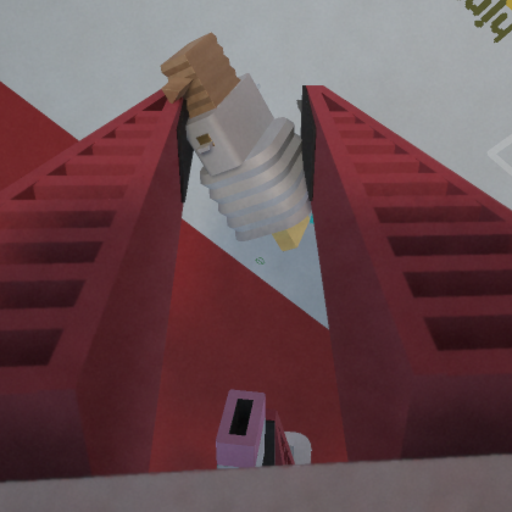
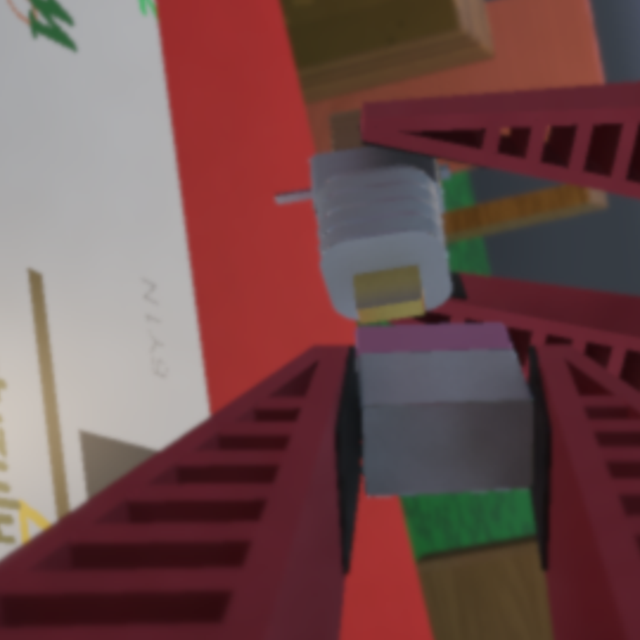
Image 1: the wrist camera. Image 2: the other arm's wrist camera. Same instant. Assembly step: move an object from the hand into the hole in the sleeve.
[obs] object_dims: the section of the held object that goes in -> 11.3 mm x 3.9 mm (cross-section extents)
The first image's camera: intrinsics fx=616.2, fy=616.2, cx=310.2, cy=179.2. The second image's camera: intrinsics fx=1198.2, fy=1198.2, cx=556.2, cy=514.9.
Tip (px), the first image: [296, 235]
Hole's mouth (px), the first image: [241, 416]
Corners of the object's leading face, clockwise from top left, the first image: [296, 224], [309, 220], [297, 247], [283, 251]
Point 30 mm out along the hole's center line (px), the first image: [240, 333]
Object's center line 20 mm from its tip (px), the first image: [254, 163]
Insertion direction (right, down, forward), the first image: [-0.04, 0.88, 0.48]
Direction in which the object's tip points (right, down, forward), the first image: [0.45, 0.81, 0.37]
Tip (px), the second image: [391, 312]
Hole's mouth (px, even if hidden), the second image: [431, 365]
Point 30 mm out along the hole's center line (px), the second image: [414, 289]
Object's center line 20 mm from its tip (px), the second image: [381, 227]
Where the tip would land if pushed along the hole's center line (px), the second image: [414, 463]
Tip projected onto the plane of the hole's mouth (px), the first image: [290, 414]
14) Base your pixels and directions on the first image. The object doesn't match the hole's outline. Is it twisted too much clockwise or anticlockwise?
clockwise
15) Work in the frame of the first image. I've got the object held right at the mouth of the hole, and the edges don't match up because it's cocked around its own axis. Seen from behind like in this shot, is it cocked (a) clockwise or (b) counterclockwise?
a
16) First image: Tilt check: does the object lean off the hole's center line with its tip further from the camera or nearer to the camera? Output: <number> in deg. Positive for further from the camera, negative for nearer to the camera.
-6
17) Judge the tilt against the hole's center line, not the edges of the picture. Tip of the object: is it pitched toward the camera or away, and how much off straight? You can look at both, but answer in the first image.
Toward, 6°
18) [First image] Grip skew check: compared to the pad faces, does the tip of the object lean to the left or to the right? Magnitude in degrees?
29° right
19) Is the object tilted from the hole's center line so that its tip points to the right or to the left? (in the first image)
Right
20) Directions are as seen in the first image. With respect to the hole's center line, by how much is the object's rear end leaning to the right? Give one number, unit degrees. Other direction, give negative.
-29
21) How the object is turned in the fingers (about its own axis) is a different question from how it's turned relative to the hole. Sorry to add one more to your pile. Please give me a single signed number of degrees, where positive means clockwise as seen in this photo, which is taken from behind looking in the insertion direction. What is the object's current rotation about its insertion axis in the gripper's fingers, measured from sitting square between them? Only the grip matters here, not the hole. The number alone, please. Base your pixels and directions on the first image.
23
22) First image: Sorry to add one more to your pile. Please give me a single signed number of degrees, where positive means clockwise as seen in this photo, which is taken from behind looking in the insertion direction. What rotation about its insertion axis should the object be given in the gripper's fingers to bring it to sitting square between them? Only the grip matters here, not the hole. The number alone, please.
-23
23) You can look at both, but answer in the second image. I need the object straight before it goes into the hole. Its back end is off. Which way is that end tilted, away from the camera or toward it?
Toward the camera.
